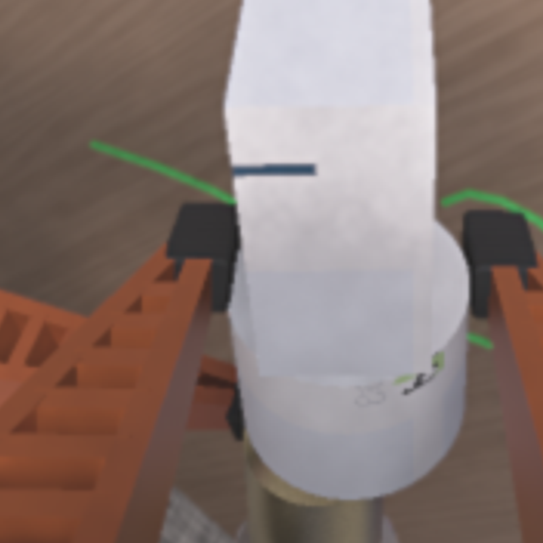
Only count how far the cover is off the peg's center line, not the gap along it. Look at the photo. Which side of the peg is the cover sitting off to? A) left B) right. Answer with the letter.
B
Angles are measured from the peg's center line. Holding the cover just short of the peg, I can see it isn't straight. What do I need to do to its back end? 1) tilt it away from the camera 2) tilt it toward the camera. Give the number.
2
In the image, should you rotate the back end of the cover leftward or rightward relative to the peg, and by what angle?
Rightward, 3.3°
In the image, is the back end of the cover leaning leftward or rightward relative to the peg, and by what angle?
Leftward, 3.3°
